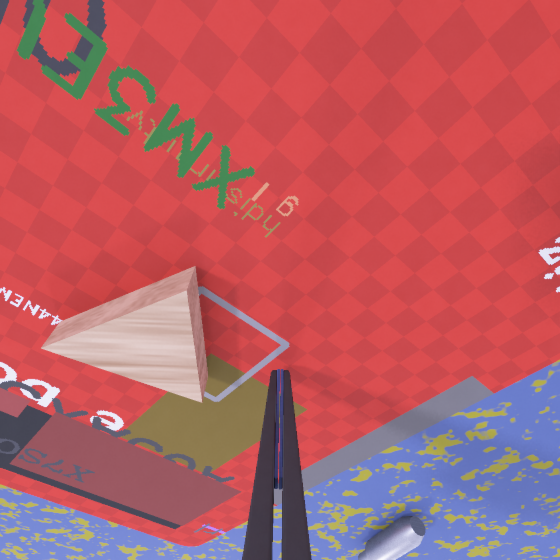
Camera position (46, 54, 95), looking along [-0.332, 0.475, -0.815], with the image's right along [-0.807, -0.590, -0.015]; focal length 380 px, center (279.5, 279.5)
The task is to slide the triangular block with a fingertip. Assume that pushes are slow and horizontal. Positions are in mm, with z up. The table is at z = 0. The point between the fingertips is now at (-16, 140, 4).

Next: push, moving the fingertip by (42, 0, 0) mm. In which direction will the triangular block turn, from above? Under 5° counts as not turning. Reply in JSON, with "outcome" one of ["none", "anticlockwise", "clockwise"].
{"outcome": "anticlockwise"}

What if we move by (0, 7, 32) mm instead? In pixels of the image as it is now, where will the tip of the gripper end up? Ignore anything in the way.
(264, 471)
